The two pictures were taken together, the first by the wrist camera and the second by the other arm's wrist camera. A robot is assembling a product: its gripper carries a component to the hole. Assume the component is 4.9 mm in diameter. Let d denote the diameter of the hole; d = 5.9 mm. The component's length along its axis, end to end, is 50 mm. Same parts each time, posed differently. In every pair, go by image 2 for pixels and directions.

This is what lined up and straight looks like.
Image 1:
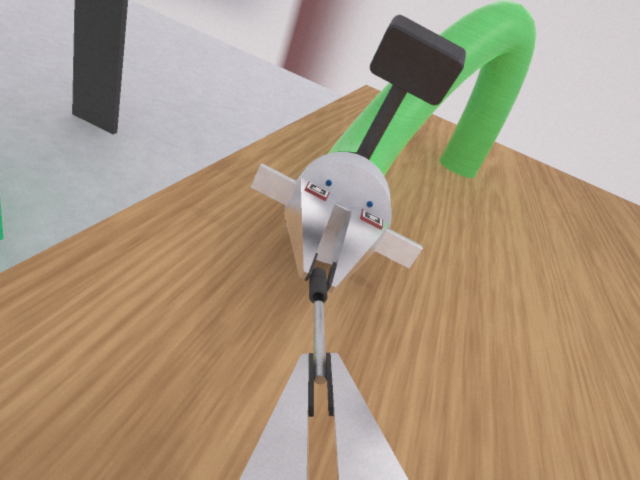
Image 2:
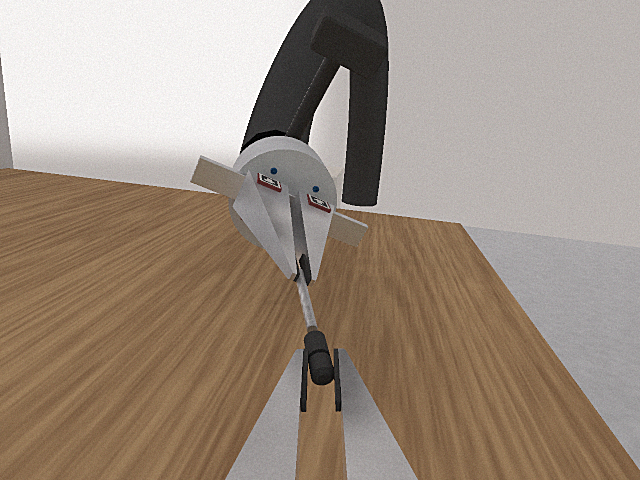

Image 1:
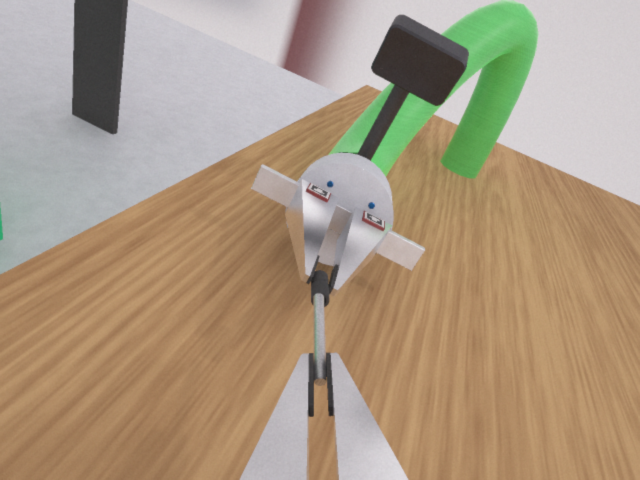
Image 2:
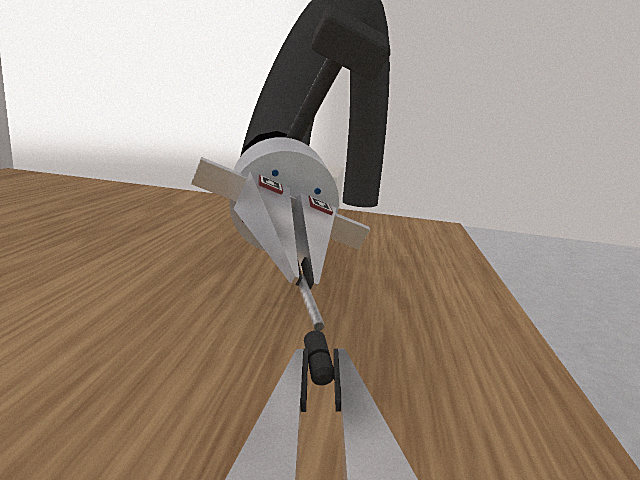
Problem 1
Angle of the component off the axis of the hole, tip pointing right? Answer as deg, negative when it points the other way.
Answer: 4

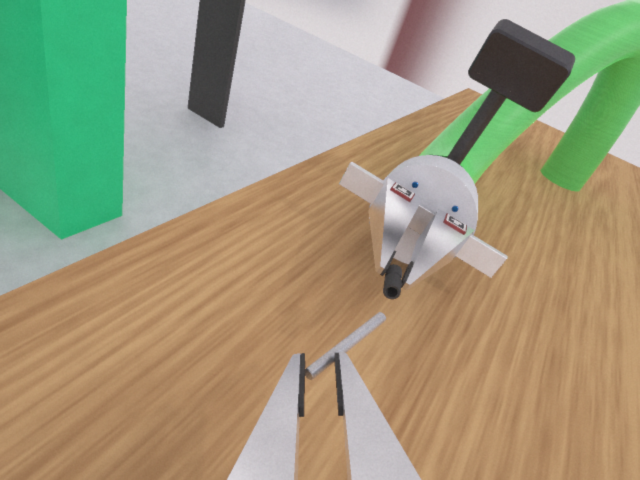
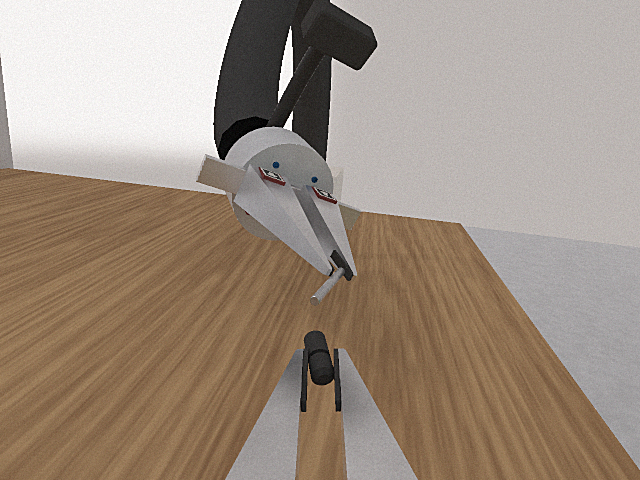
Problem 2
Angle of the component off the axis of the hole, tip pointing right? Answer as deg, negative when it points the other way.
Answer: -23

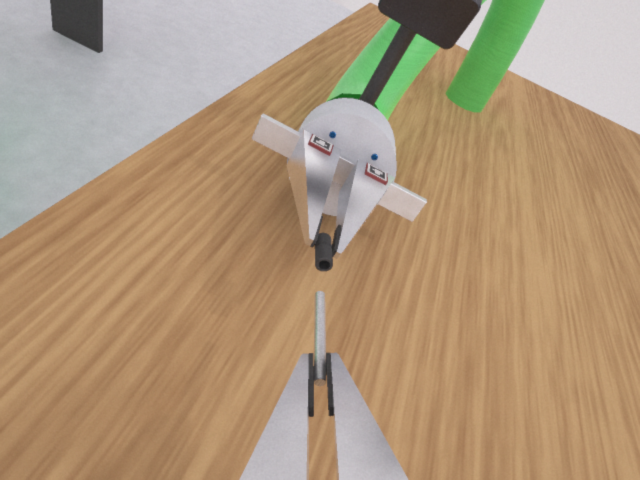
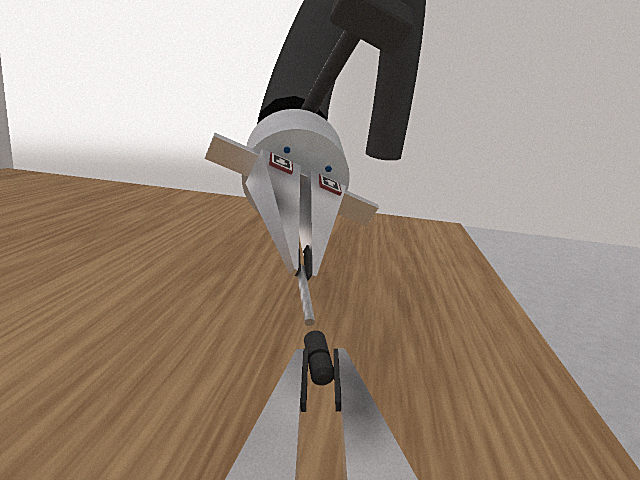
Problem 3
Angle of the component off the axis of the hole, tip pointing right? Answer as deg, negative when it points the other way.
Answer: -2

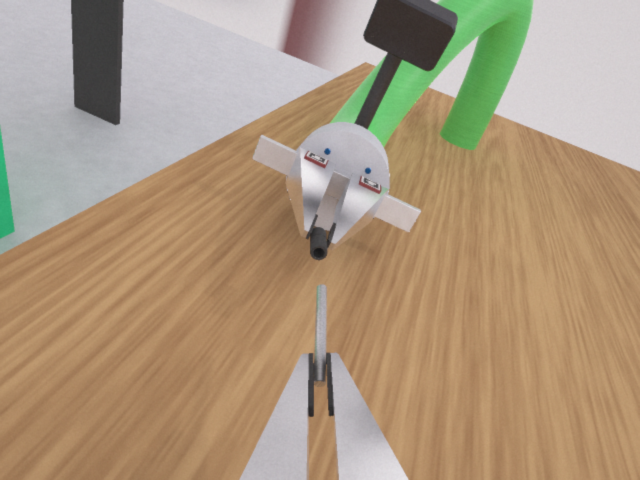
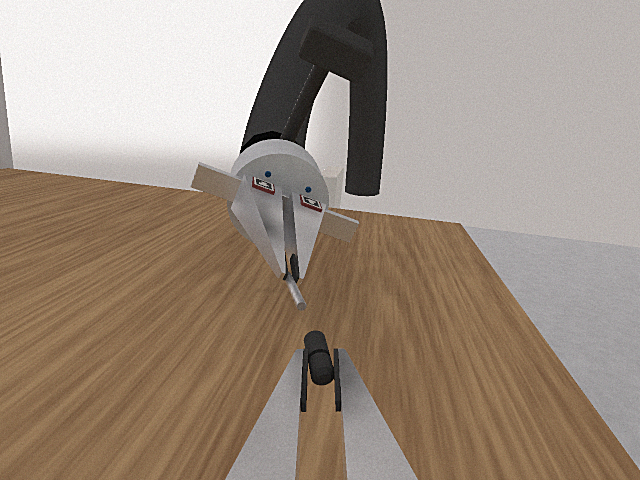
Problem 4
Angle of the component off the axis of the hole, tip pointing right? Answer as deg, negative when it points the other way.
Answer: 5
